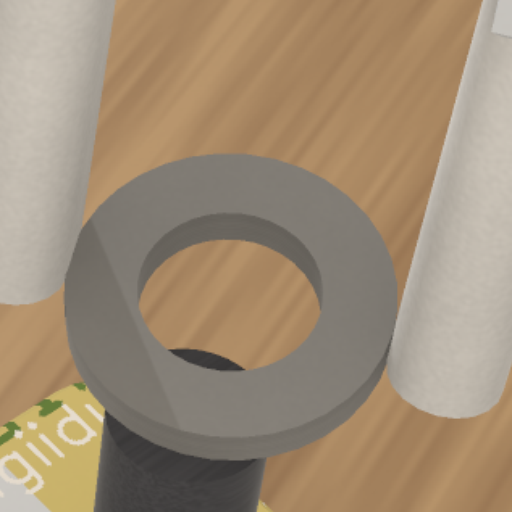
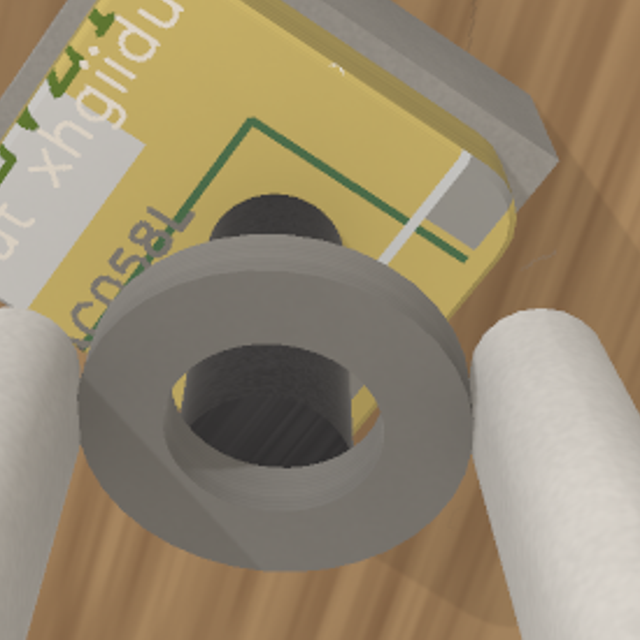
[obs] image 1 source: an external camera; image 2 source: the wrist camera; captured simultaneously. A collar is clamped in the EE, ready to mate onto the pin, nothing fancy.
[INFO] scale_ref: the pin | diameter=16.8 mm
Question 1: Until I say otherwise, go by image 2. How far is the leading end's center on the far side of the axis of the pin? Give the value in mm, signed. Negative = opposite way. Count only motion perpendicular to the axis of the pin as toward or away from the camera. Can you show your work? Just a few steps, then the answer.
Image 2: leading end at [277, 388], pin at [262, 476]
Image 1: leading end at [228, 316], pin at [188, 414]
Let g be the gap along the axis, d the offset away from image 2's camera, and s the offset to the right in image 2
s ≈ 0.9 mm
In image 2 it looks -7.3 mm out along the axis: 0.58 g + 0.81 d = -7.3
In image 1 it looks 10.4 mm out along the axis: 0.61 g - 0.78 d - 0.12 s = 10.4
Solving: g = 3.0 mm, d = -11.1 mm
=> -11.1

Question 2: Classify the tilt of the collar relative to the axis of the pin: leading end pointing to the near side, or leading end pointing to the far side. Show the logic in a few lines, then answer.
If it were straight, the collar would be seen about 32° from end-on
It's seen about 42° from end-on
Its rear end leans 42 - 32 = 10° to the far side, so its leading end points to the near side
=> near side
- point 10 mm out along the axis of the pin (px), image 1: [198, 351]
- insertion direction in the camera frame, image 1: [-0.02, 0.67, 0.74]
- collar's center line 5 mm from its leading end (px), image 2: [273, 430]
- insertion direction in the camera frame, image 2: [0.02, -0.29, 0.96]
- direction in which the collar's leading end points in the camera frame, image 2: [0.07, -0.45, 0.89]
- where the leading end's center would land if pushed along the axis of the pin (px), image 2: [278, 369]
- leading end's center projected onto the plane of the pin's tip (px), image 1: [225, 335]

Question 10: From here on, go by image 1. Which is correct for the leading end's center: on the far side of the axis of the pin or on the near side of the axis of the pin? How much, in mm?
10.9 mm to the far side
